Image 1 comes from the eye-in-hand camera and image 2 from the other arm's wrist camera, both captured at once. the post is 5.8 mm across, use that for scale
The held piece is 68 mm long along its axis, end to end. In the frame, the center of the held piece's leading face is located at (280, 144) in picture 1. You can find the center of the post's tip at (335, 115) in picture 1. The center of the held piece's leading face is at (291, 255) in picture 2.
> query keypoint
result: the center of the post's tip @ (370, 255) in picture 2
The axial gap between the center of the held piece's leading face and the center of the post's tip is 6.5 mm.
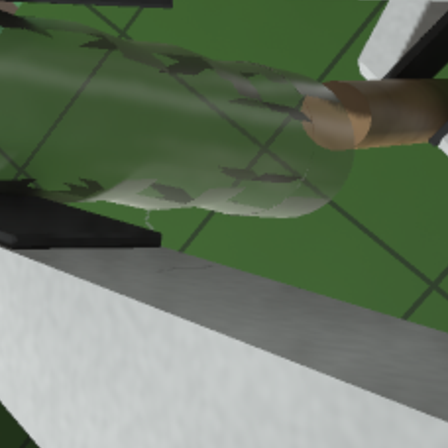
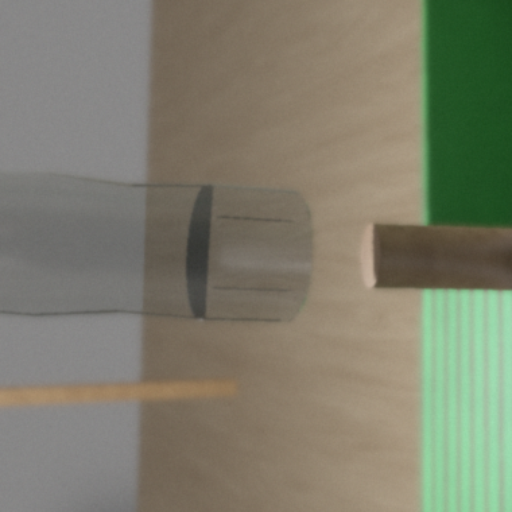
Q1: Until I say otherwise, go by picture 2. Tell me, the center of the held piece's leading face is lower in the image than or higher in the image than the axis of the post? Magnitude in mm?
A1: 0 mm
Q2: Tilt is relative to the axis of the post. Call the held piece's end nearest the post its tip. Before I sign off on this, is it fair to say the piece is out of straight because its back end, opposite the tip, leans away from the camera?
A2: No
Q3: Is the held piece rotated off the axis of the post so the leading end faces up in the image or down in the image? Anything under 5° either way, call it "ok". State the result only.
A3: ok
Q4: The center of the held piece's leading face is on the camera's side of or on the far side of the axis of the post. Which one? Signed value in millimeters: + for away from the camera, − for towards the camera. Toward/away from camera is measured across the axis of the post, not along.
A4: 3
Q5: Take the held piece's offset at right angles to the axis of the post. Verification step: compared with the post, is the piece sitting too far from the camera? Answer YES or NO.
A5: YES
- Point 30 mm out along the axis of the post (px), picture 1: (139, 126)
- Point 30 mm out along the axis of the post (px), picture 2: (8, 245)
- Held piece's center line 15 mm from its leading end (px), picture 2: (120, 247)
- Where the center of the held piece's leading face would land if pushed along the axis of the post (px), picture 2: (361, 257)
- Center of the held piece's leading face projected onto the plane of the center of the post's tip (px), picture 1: (316, 141)
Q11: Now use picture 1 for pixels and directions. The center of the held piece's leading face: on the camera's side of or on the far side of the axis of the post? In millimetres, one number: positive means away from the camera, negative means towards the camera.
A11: 2
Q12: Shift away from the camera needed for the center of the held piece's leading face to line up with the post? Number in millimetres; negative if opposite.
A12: -2
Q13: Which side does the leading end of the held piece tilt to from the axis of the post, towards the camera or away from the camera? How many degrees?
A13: 4° away
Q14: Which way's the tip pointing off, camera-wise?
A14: Away from the camera.
